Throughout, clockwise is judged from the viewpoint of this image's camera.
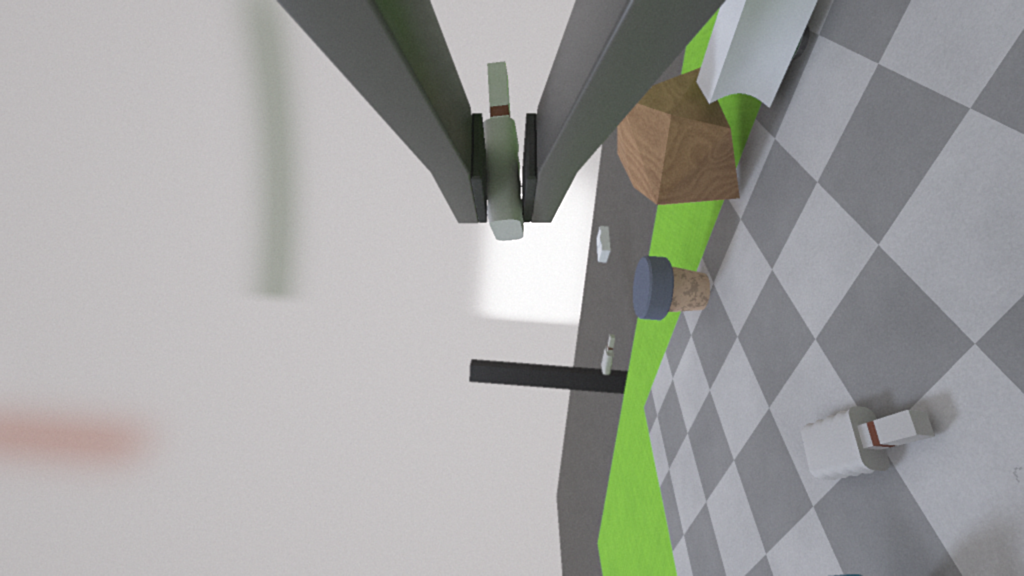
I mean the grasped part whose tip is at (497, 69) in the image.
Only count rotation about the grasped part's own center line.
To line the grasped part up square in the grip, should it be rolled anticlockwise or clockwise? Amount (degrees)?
clockwise, 6°
